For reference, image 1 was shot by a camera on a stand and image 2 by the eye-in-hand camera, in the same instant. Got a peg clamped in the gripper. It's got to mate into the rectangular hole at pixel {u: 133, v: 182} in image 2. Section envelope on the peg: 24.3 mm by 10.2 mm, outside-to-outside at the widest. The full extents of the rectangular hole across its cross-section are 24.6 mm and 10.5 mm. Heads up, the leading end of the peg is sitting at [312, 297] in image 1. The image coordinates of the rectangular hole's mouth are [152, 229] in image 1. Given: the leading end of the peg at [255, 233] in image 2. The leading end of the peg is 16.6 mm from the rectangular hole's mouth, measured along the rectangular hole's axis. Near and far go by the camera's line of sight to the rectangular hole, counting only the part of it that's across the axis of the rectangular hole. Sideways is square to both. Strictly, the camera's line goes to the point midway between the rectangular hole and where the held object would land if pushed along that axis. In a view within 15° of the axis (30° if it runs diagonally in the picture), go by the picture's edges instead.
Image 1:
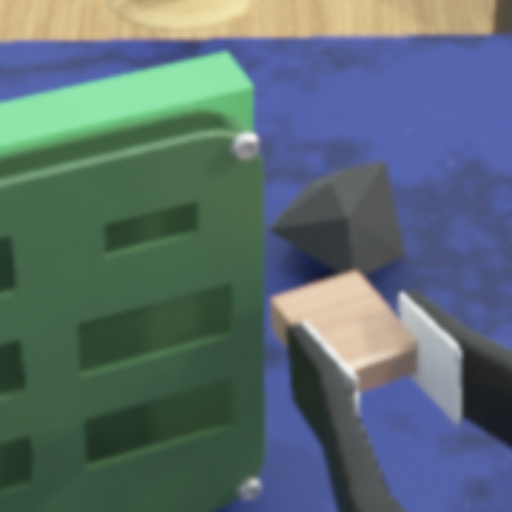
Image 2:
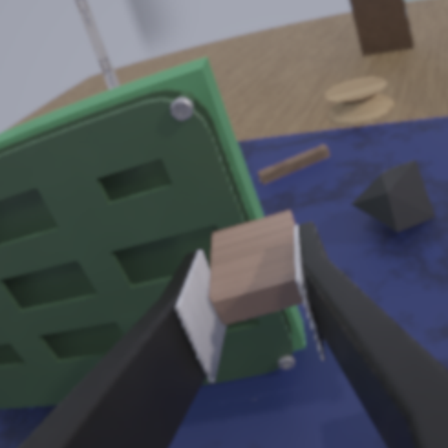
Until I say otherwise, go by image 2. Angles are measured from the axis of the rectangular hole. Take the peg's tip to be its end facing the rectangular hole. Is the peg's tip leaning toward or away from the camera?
It's leaning away from the camera.

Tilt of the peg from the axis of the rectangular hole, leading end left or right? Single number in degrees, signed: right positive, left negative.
-2

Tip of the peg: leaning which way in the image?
Left

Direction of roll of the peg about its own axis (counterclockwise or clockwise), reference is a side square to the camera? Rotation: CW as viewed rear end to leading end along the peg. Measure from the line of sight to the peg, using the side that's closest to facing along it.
Counterclockwise

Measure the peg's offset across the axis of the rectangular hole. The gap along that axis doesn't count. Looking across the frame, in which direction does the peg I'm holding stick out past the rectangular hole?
To the right.

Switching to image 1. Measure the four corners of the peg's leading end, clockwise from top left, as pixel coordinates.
[270, 296], [352, 270], [352, 299], [271, 325]

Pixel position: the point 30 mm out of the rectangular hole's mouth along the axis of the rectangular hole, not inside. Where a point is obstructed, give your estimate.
[196, 302]

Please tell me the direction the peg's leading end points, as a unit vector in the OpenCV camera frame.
[-0.42, -0.44, 0.79]

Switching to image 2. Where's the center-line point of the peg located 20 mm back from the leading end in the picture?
[259, 272]

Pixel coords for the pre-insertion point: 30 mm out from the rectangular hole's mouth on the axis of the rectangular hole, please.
[110, 232]

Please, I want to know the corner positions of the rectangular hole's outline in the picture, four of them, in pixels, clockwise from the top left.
[95, 178], [161, 158], [173, 185], [108, 204]

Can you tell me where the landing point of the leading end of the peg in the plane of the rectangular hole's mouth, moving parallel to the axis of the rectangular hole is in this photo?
[256, 206]

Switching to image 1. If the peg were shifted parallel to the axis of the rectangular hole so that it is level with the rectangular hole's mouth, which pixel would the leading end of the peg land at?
[285, 259]

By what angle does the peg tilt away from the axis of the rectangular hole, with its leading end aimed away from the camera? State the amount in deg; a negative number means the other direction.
0
